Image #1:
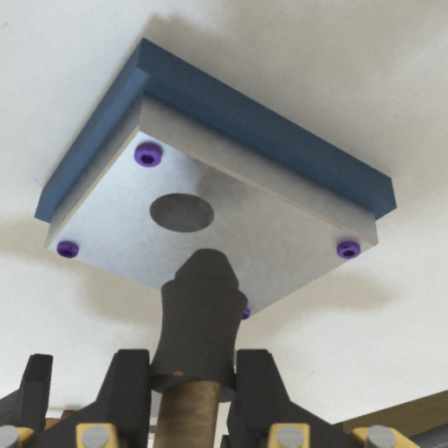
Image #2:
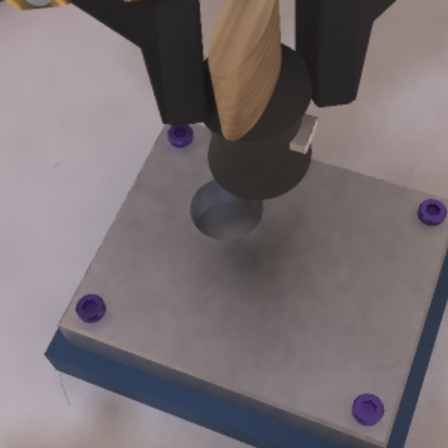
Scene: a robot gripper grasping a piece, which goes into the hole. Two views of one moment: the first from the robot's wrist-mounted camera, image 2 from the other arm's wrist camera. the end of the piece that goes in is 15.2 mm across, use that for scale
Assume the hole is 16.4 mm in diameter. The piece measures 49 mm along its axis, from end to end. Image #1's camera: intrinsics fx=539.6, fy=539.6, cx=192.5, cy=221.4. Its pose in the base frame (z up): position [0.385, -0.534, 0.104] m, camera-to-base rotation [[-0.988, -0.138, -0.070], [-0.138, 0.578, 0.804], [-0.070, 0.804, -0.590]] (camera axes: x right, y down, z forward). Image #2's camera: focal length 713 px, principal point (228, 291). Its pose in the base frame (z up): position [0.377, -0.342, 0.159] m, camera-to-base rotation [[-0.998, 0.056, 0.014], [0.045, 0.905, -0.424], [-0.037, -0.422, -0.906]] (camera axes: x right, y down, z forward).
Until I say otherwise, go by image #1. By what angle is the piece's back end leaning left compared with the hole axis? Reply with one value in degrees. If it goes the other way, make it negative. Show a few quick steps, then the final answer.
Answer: Tip at (210, 256)
30 mm back along its center line: (191, 381)
If it were straight, that would be at (203, 378)
The difference has a component of 11.1 px left
At about 4.78 px/mm, that's 11.1 / 4.78 = 2.3 mm
Its back end leans asin(2.3 / 30) = 4° that way, so its tip points right
So: 4
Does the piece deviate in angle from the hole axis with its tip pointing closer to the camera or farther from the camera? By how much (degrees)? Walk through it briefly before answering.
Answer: If it were straight, the piece would be seen about 57° from end-on
It's seen about 62° from end-on
Its back end leans 62 - 57 = 5° farther from the camera, so its tip points closer to the camera
So: Closer, 5°
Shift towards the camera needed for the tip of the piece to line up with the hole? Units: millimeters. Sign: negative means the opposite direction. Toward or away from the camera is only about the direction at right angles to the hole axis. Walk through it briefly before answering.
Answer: Image #1: tip at (210, 256), hole at (181, 213)
Image #2: tip at (262, 179), hole at (226, 208)
Let g be the gap along the axis, d the offset away from image #1's camera, and s the offset to the right in image #1
s ≈ 7.8 mm
In image #1 it looks 9.5 mm out along the axis: 0.8 g + 0.6 d - 0.02 s = 9.5
In image #2 it looks 5.5 mm out along the axis: 0.53 g - 0.85 d + 0.07 s = 5.5
Solving: g = 11.2 mm, d = 1.2 mm
So: 1.2
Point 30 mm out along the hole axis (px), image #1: (170, 323)
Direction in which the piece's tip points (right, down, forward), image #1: [0.15, -0.84, 0.51]
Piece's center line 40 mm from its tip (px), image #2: (248, 56)
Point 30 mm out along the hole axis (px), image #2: (220, 122)
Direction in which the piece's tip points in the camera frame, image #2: [0.10, 0.33, 0.94]
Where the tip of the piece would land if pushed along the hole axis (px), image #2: (262, 207)
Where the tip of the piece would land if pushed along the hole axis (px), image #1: (212, 219)
